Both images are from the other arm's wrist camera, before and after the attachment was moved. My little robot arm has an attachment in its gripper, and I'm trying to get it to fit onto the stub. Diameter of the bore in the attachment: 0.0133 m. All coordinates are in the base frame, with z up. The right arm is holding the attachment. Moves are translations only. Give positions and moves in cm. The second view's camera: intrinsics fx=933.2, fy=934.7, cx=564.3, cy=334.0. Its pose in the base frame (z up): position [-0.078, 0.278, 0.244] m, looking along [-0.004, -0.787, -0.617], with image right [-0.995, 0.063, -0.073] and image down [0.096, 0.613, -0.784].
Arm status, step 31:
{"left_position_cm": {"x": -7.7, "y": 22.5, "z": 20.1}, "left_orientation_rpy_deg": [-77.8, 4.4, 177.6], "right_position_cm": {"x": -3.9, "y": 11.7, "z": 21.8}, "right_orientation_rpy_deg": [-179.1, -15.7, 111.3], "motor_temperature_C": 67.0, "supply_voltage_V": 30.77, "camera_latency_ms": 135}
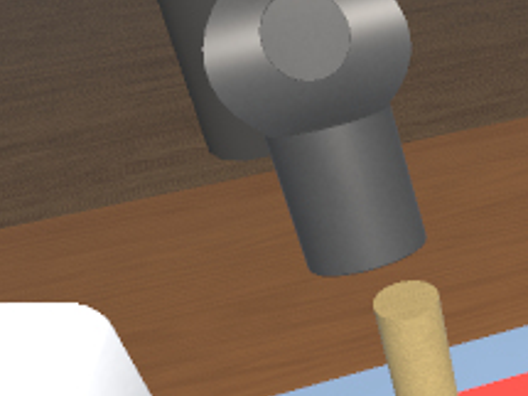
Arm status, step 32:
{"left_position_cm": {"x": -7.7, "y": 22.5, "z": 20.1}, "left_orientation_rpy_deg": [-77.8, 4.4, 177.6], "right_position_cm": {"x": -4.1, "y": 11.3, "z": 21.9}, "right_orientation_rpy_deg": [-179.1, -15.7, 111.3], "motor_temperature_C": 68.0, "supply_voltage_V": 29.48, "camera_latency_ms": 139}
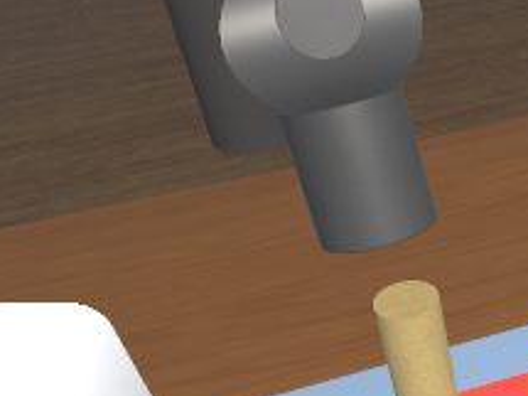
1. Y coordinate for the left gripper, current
22.5 cm

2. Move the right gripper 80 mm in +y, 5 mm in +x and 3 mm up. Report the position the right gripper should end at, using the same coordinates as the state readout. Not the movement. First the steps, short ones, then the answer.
Now at {"x": -4.1, "y": 11.3, "z": 21.9}
Move by {"x": 0.5, "y": 8.0, "z": 0.3}
x: -4.1 + 0.5 = -3.6
y: 11.3 + 8.0 = 19.3
z: 21.9 + 0.3 = 22.2
Final answer: {"x": -3.6, "y": 19.3, "z": 22.2}

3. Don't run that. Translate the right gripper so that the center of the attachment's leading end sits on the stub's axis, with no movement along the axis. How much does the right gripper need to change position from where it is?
{"x": -0.2, "y": -0.1, "z": 0.0}
